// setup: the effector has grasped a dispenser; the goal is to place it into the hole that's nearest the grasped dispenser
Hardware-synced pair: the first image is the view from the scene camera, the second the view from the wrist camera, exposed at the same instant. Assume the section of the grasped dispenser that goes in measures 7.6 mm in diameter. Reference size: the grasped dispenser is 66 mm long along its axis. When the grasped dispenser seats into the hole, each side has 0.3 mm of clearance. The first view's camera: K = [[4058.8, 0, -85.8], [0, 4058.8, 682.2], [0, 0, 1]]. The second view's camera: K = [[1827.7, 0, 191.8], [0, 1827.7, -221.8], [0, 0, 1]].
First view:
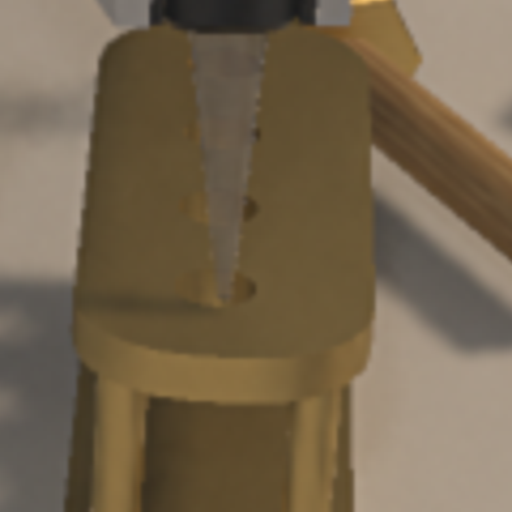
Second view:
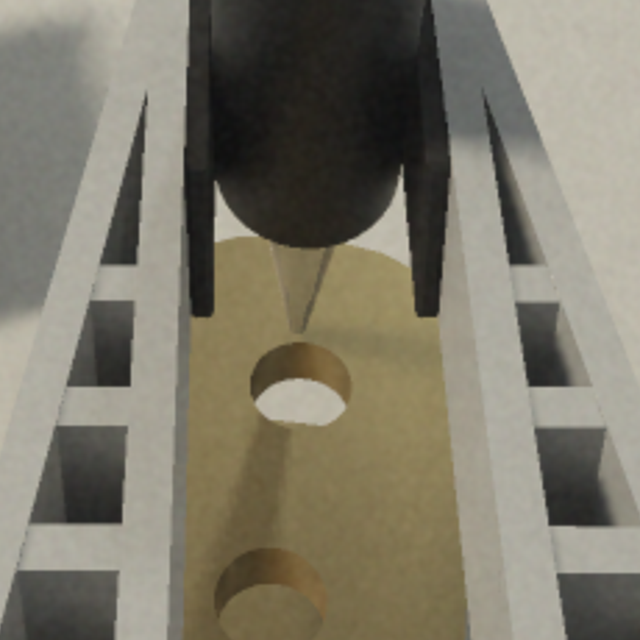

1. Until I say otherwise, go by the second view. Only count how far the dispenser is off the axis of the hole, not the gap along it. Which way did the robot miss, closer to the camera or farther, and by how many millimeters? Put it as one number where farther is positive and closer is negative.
+5 mm
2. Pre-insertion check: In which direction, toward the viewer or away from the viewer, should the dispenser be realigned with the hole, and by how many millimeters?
Toward the viewer, 5 mm
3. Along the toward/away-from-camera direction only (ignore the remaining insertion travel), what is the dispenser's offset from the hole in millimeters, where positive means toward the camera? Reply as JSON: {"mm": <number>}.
{"mm": -5}
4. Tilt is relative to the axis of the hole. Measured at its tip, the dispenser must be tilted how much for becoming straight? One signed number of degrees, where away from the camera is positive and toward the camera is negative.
-14.0°
